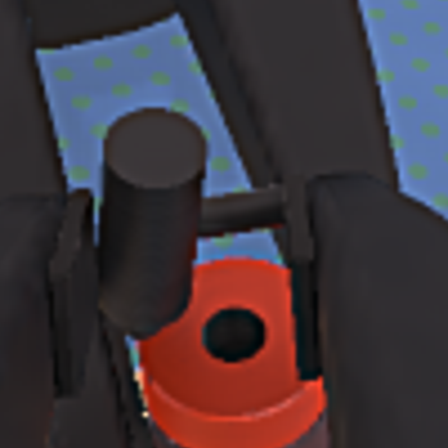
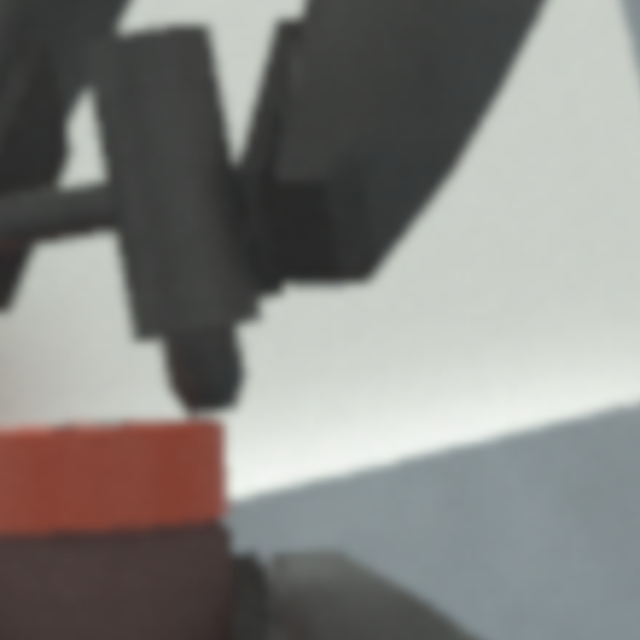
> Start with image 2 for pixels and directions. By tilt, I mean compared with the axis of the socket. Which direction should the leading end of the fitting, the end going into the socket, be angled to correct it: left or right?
left
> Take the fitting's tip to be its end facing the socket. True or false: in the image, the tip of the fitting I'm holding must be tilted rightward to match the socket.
False
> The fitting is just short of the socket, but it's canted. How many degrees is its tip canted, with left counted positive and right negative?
-7°
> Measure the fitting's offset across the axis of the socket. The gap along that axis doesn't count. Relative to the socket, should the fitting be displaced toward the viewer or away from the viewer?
Away from the viewer
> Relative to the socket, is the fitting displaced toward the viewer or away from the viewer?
Toward the viewer
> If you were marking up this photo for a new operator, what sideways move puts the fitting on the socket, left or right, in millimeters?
Left, 9.1 mm
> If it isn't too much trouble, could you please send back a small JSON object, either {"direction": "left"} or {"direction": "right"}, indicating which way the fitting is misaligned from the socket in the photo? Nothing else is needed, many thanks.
{"direction": "right"}
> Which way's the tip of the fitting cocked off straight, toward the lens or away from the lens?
Toward
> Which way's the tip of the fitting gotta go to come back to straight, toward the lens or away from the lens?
Away
